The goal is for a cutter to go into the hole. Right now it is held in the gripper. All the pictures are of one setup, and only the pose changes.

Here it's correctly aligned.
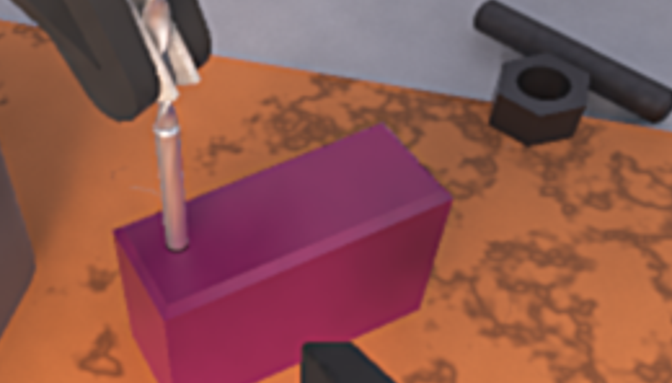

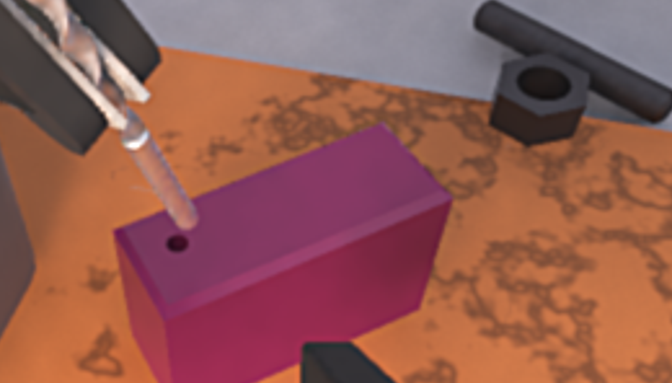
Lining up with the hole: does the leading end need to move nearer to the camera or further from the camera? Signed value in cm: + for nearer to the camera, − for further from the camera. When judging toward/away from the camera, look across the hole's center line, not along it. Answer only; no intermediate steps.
-0.4

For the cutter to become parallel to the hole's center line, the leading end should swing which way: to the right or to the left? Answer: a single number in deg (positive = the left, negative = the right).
13.6

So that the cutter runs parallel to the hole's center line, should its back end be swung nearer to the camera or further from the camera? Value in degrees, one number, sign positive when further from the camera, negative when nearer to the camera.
14.4

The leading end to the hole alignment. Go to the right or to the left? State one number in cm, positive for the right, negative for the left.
-0.2

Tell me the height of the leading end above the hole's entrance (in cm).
1.0 cm

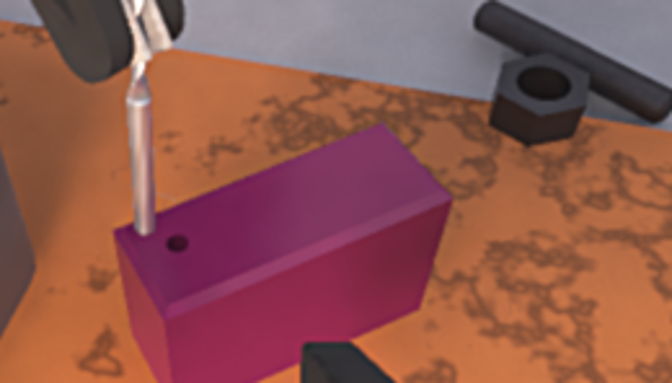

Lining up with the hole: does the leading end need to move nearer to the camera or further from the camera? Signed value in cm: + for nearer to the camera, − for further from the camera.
0.4

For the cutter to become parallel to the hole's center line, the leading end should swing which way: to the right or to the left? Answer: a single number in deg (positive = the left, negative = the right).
-3.5

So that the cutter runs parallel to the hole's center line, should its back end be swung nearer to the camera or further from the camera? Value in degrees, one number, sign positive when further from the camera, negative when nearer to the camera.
-6.6

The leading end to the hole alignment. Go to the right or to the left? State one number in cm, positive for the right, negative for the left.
0.5

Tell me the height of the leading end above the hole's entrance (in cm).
0.0 cm

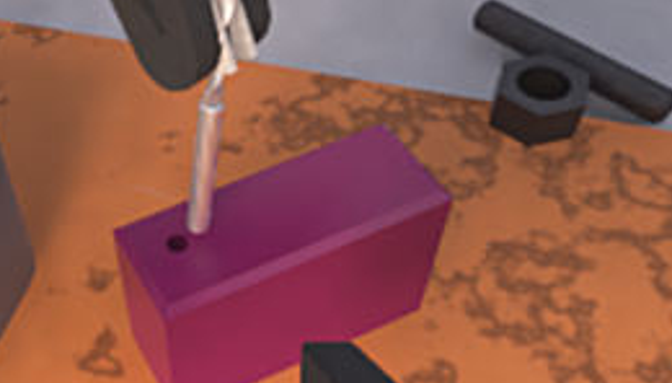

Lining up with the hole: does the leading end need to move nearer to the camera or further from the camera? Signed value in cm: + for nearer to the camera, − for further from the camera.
0.1

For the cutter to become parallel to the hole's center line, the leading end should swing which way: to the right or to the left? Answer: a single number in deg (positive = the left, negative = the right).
-6.9

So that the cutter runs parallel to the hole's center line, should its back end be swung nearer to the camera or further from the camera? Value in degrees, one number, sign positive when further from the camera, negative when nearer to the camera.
-0.9

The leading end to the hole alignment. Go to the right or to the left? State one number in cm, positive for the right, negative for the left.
-0.4

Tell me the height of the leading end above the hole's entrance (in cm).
0.3 cm

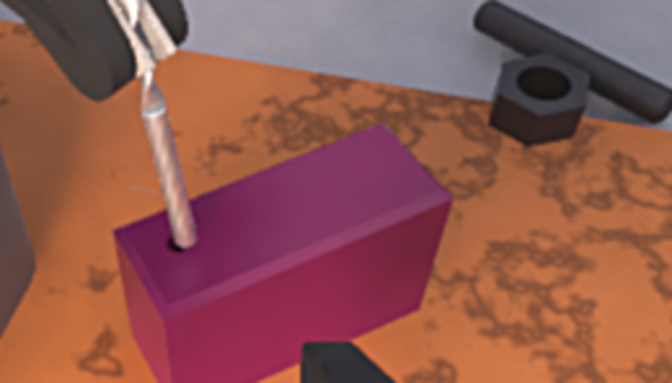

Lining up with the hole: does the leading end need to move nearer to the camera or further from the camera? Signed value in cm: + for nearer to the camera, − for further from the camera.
-0.2

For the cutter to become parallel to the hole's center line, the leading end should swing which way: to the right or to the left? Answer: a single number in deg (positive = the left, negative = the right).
7.0

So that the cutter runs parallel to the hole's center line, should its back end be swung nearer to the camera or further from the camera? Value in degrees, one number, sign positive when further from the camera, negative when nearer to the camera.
-7.9

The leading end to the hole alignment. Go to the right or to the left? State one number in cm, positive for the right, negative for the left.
-0.2

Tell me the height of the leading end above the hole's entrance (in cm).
0.2 cm

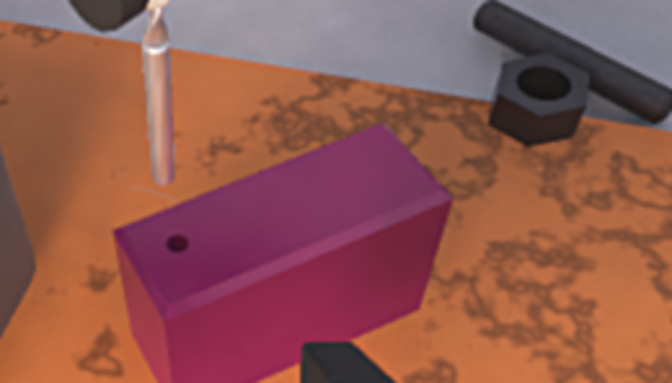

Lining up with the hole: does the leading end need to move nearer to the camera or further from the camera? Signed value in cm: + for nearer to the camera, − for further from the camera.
0.3

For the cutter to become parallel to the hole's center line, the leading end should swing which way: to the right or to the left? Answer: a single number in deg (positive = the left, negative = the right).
-1.8

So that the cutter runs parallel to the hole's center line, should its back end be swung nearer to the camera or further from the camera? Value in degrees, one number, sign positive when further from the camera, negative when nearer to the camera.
1.6

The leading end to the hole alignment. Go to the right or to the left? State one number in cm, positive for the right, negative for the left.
0.1

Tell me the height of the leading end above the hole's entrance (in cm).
1.3 cm
